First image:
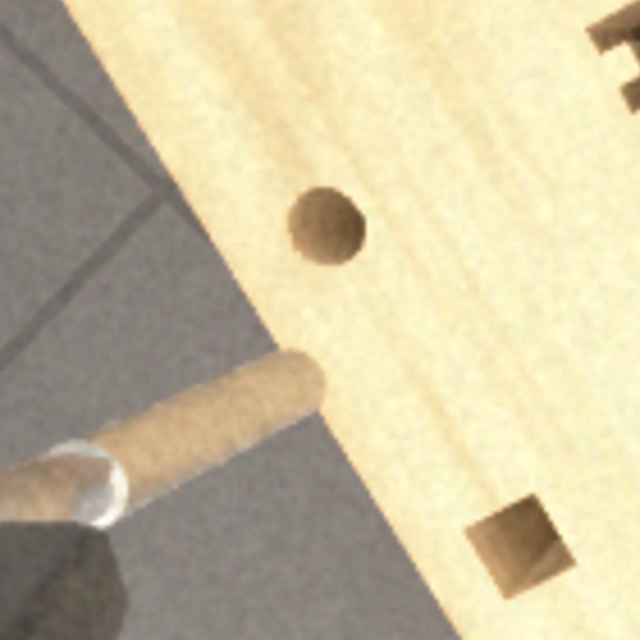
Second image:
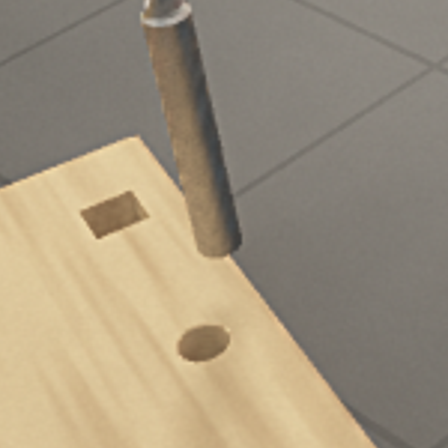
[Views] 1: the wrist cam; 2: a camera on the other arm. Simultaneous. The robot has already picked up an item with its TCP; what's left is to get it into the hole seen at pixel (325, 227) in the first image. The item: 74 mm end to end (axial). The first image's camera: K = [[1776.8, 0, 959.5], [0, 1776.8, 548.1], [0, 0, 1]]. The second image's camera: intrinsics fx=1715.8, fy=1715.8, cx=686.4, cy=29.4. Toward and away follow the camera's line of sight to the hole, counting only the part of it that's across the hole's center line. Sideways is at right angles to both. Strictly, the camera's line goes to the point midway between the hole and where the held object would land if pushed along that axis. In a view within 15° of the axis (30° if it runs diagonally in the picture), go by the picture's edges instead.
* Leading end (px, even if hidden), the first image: [294, 381]
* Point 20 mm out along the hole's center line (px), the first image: [220, 257]
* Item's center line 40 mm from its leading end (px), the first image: [17, 517]
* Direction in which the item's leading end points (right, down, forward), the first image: [0.01, -0.27, 0.96]
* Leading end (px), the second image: [220, 246]
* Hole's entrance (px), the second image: [203, 342]
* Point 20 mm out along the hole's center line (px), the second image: [166, 205]
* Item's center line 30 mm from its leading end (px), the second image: [170, 35]
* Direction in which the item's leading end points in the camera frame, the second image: [0.03, 0.83, 0.56]
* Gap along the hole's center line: 4.4 mm
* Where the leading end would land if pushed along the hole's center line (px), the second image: [227, 274]
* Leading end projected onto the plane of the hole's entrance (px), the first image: [315, 371]
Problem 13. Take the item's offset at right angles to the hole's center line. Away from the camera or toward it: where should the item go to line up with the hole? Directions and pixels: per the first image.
Toward it
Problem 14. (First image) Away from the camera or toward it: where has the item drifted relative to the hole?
Away from it
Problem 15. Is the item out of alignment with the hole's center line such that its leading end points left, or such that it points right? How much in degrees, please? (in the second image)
Left, 0.7 degrees
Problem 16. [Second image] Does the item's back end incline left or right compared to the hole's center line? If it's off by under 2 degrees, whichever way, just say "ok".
ok
